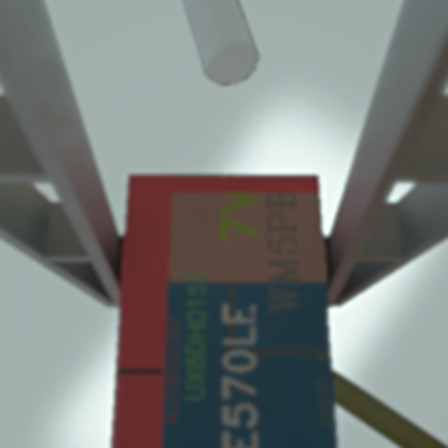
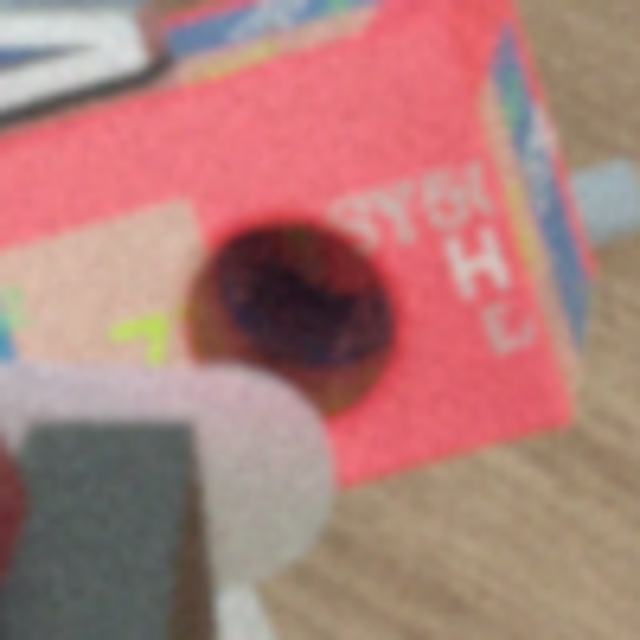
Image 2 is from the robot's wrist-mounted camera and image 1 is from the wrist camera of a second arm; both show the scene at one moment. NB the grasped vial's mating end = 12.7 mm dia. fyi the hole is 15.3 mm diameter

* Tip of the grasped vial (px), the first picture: x=232, y=66
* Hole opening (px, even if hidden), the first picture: x=239, y=243
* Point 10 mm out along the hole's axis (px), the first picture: x=238, y=197
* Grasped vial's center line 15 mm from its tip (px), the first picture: x=216, y=19
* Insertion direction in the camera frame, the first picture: [0.00, 0.91, -0.42]
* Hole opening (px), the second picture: x=288, y=328
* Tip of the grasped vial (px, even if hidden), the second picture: x=230, y=476
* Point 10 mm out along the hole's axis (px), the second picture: x=271, y=362
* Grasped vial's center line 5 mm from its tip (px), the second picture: x=217, y=478
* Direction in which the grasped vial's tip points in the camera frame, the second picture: [0.01, -0.07, 1.00]
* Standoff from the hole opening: 44.5 mm
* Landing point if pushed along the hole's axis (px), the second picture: x=312, y=307
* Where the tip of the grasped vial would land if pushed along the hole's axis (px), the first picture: x=233, y=248
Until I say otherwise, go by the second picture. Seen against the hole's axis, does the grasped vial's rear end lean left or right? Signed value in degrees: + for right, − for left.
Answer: -1
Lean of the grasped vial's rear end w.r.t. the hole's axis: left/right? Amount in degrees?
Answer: Left, 1°
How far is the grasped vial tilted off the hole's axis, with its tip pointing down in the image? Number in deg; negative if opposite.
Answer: 14
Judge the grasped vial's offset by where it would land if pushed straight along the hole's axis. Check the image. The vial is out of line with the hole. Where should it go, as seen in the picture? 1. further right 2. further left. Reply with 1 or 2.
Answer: 2
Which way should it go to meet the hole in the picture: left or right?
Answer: Left
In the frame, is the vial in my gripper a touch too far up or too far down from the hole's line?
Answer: up
